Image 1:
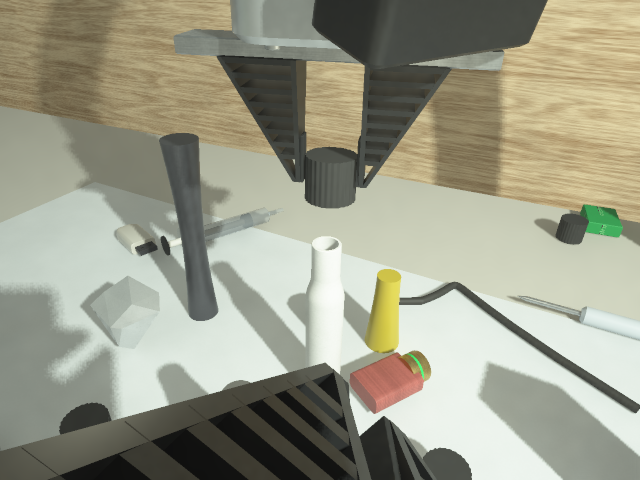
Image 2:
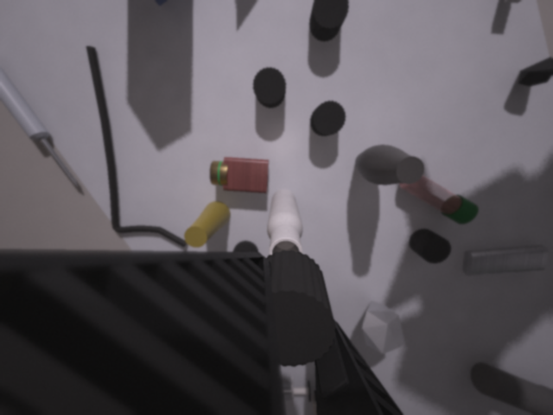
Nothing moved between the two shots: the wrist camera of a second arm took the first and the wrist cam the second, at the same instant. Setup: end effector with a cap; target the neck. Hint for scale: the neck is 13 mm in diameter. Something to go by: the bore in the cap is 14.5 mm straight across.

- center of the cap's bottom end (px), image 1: [330, 198]
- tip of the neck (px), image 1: [326, 243]
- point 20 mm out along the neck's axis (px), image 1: [327, 201]
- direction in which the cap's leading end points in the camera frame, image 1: [-0.02, 0.88, 0.48]
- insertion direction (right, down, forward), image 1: [-0.02, 0.86, 0.52]
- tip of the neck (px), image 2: [285, 253]
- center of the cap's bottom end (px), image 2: [288, 281]
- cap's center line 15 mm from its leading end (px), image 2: [288, 320]
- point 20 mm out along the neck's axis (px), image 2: [287, 282]
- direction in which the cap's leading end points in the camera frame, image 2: [0.05, -0.28, 0.96]
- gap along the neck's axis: 23 mm
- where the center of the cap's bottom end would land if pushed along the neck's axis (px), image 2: [286, 249]
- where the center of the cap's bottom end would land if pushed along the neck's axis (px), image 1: [328, 245]

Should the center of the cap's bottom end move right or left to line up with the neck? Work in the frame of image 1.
left

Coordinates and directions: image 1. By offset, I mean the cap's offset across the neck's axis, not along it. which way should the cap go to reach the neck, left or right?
left

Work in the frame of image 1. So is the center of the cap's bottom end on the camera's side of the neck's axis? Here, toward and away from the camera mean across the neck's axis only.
yes

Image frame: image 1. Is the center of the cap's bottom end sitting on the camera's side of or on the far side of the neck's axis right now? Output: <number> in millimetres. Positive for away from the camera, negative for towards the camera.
-2
